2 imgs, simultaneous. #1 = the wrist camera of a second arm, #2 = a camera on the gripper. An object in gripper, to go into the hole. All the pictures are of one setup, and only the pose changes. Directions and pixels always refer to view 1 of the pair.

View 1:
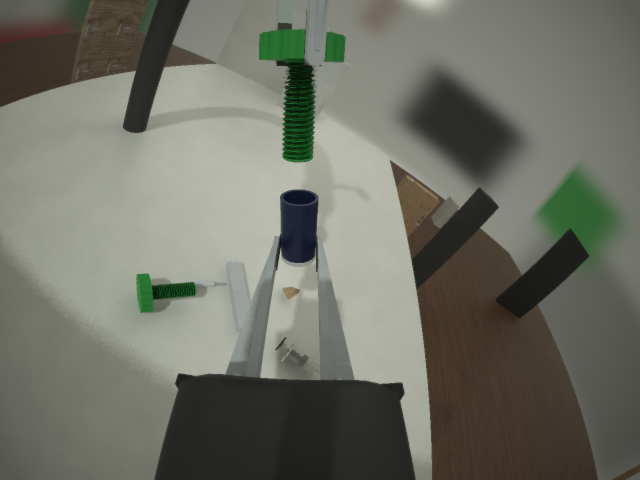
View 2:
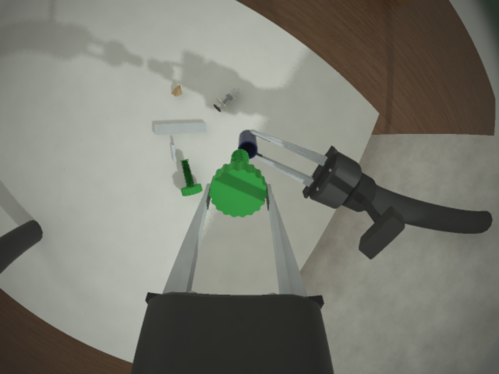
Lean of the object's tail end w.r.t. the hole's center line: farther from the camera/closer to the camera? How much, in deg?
0.0 deg
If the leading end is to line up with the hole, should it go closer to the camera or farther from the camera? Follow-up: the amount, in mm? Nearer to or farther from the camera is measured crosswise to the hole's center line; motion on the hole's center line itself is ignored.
Closer, 9 mm
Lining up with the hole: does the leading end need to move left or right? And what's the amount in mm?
Right, 2 mm
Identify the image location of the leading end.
(297, 157)
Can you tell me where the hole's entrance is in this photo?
(299, 197)
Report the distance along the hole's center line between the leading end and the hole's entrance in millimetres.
23 mm

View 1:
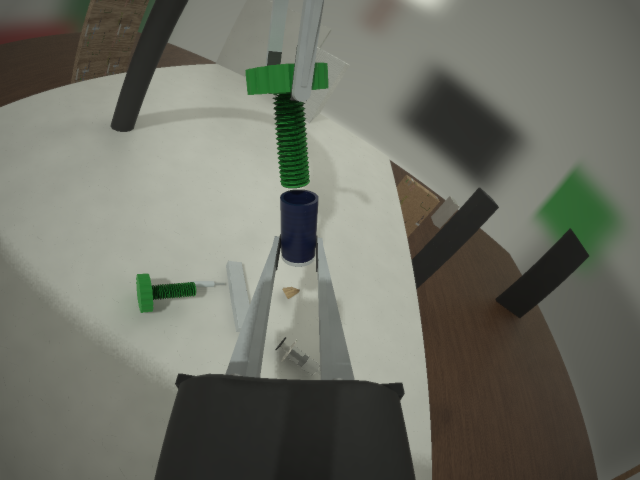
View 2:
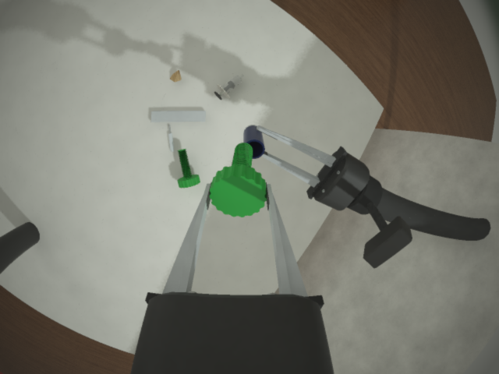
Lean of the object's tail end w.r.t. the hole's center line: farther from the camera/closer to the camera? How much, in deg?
Farther, 1.7 deg
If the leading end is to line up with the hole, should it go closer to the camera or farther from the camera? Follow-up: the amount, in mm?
Closer, 11 mm
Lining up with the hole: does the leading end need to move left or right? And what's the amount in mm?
Right, 3 mm
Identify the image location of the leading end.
(295, 183)
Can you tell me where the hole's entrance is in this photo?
(299, 197)
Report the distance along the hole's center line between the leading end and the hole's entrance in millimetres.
5 mm

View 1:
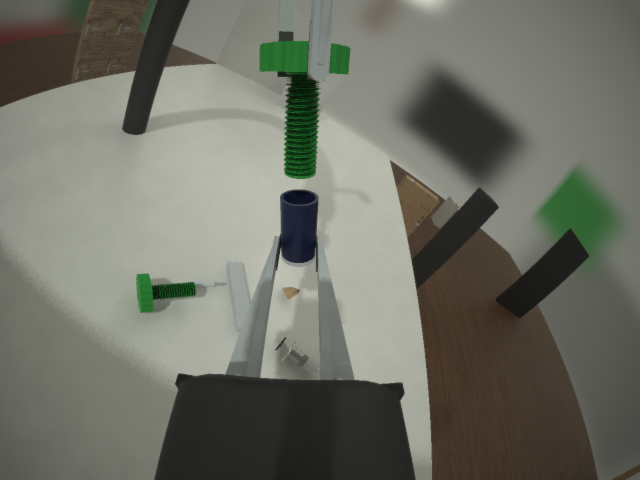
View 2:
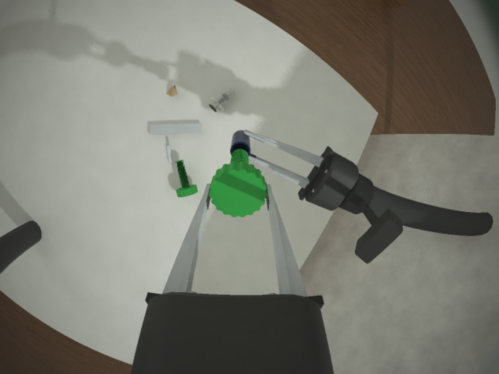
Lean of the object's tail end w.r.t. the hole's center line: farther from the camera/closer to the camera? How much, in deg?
0.0 deg
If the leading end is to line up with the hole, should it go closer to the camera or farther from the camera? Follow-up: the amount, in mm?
0 mm
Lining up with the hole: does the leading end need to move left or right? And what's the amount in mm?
0 mm
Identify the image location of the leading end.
(300, 173)
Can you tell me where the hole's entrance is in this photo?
(299, 197)
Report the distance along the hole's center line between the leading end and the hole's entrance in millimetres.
16 mm
